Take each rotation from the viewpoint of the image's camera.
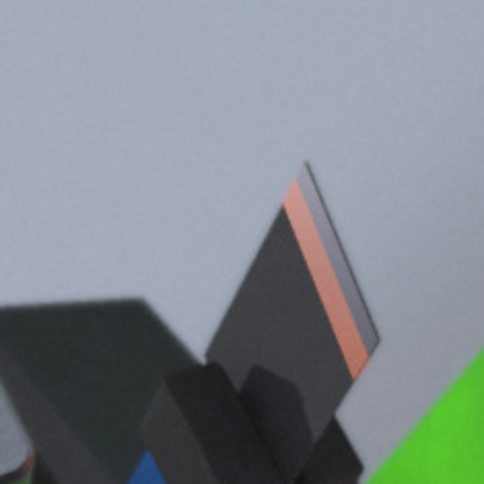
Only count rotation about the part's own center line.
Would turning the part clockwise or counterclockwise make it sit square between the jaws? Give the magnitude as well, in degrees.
counterclockwise, 9 degrees
